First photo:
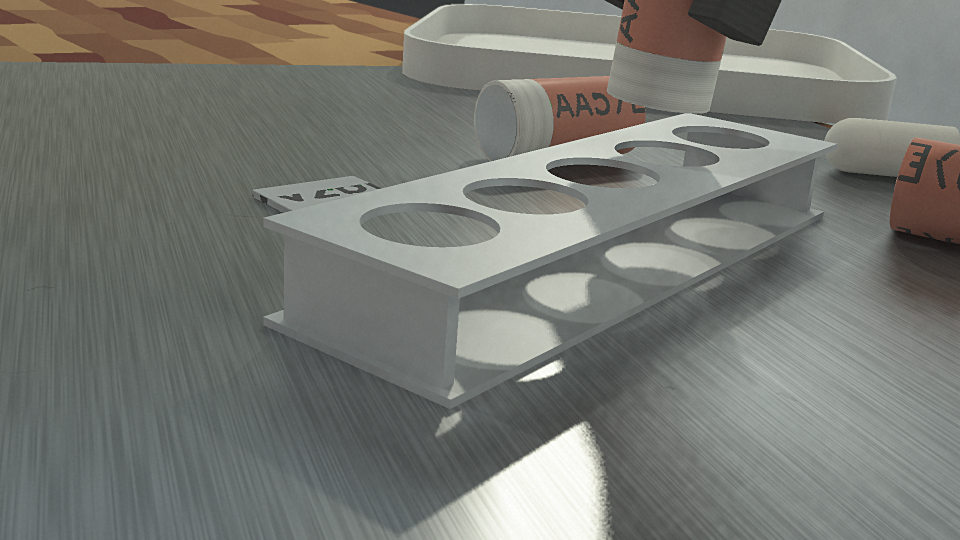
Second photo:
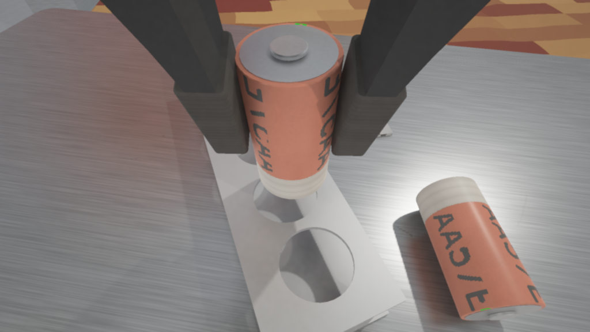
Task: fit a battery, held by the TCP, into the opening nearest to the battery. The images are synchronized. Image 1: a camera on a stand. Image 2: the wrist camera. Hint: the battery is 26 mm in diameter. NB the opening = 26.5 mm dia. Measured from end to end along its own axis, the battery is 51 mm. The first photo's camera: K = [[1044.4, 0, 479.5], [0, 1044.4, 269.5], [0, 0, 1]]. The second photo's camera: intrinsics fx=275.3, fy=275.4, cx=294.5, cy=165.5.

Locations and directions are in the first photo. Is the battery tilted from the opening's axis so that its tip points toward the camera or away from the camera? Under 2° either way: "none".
none
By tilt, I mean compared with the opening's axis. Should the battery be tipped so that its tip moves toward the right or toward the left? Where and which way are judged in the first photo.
Its tip should move toward the right.
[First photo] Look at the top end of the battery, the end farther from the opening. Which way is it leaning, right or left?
Right
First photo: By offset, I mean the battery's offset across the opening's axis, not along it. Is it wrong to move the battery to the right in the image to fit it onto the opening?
No
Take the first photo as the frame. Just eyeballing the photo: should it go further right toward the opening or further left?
It should go further right.
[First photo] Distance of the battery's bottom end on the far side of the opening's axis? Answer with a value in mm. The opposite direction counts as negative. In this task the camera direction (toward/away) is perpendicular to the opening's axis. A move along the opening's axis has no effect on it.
1
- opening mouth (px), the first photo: [666, 152]
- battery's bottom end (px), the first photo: [657, 101]
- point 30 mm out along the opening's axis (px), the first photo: [683, 32]
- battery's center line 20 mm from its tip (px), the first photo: [675, 20]
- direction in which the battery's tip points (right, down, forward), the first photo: [-0.15, 0.93, 0.34]
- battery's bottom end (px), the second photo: [292, 169]
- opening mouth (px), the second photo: [285, 193]
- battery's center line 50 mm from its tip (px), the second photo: [289, 50]
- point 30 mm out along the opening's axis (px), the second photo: [285, 143]
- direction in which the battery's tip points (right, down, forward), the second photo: [0.01, 0.58, 0.82]
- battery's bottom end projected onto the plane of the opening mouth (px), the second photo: [292, 188]
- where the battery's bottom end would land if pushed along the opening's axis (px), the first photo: [651, 150]
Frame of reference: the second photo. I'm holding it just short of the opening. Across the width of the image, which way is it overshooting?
To the right.
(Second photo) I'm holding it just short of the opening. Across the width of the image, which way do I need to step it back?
To the left.
